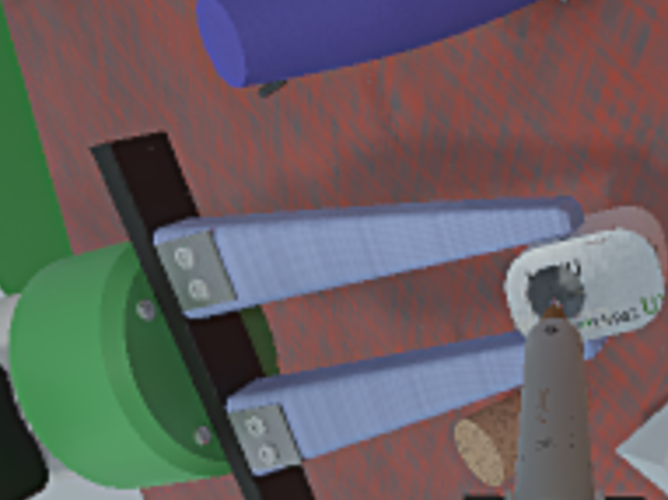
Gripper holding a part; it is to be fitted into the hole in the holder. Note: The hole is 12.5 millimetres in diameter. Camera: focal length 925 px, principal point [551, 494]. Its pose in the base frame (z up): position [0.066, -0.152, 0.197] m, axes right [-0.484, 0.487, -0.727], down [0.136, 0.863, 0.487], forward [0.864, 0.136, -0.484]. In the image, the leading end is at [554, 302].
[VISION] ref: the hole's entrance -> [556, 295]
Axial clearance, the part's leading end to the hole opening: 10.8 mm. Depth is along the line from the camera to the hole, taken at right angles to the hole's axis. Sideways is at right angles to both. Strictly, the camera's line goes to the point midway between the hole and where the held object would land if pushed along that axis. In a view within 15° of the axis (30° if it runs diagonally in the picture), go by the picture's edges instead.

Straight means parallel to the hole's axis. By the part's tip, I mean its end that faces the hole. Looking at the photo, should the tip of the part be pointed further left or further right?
It should be pointed further right.
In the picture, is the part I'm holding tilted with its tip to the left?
Yes
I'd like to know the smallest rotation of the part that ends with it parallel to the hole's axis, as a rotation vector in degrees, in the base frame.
[7, 4, 5]
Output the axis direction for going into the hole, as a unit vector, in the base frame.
[0.64, -0.19, -0.75]
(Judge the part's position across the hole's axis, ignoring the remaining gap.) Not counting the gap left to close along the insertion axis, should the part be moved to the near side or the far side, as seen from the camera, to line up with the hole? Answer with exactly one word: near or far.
far
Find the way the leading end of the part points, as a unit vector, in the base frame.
[0.67, -0.33, -0.67]
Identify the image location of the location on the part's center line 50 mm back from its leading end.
[554, 410]
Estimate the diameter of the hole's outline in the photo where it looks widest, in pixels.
58 px
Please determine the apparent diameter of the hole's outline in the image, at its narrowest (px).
56 px
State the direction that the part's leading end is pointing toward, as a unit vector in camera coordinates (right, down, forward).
[0.00, -0.52, 0.86]
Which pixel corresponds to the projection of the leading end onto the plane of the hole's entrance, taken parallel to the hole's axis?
[561, 289]
